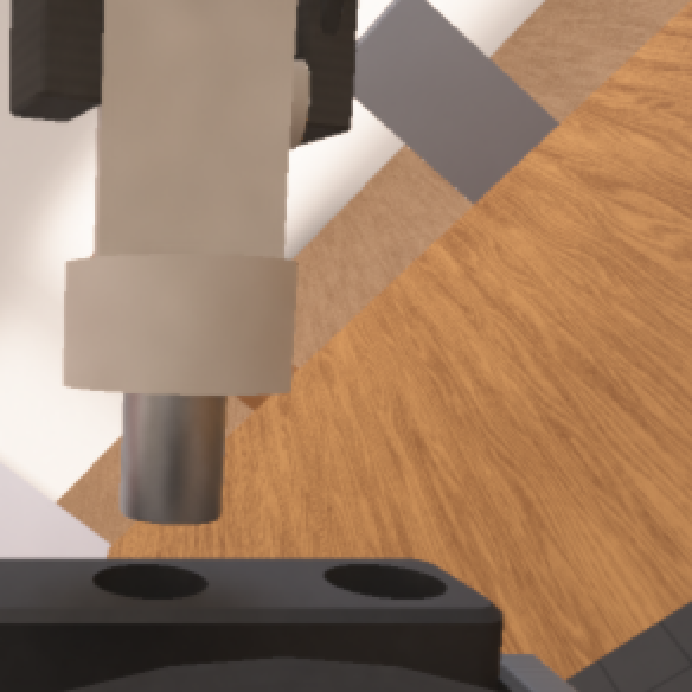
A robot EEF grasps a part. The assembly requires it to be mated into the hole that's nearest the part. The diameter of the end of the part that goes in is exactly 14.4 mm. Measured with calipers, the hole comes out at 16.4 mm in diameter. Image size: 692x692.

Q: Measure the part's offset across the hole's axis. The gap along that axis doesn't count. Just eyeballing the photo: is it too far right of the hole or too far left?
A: It's too far right.

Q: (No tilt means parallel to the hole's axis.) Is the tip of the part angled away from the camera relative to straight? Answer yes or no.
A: no

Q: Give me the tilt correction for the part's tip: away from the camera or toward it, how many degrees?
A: Away from the camera, 2°

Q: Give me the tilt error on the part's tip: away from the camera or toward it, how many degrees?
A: Toward the camera, 2°
